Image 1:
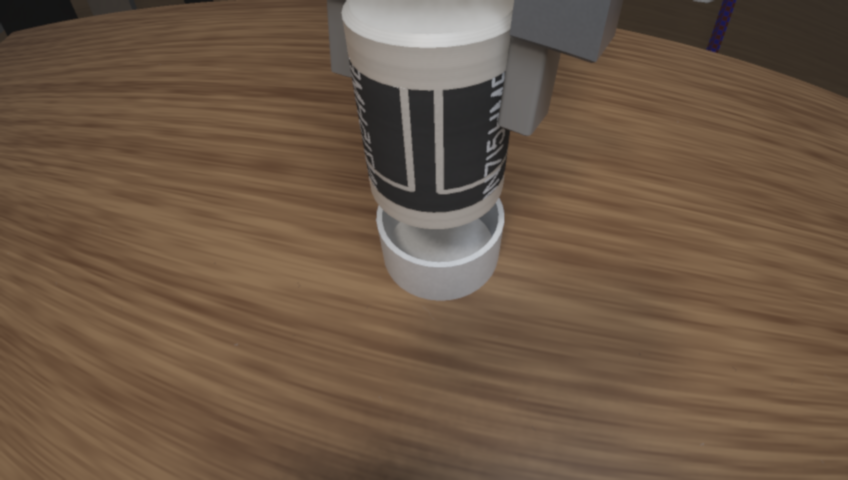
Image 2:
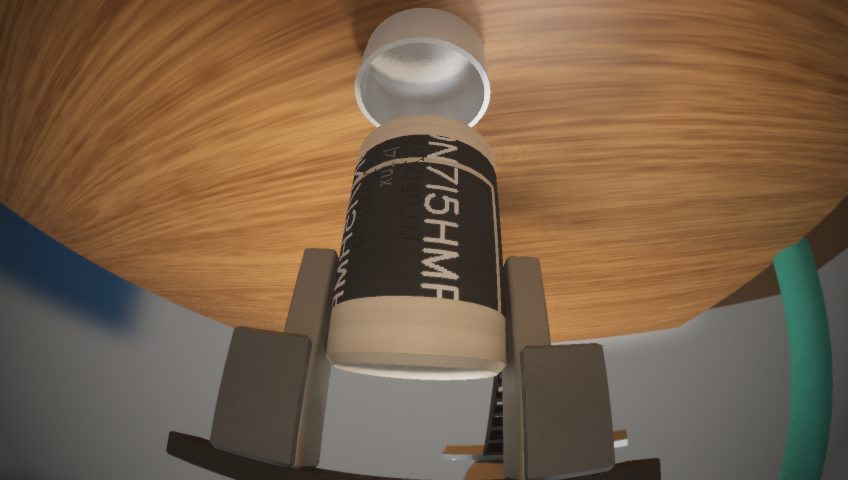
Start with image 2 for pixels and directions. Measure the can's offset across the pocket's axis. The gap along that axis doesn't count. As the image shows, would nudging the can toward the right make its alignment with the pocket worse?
Yes
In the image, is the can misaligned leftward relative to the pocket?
No
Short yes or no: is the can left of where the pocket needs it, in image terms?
No
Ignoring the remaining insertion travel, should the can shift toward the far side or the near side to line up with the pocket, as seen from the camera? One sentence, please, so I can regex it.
It should shift toward the near side.
